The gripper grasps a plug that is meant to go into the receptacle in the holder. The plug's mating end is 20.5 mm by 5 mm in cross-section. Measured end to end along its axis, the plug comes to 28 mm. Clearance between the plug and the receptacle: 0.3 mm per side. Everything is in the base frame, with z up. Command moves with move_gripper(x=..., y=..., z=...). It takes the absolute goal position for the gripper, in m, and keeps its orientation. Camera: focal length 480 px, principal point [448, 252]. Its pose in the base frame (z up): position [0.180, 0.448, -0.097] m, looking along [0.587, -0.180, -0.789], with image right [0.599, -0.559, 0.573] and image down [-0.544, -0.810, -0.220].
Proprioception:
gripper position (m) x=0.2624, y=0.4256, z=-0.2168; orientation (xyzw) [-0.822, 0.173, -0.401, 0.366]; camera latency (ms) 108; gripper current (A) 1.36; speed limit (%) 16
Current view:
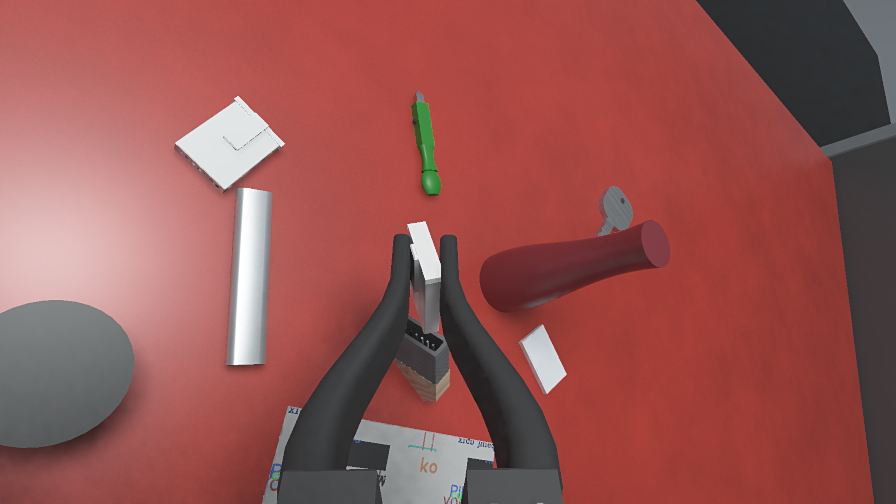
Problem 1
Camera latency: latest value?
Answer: 108 ms
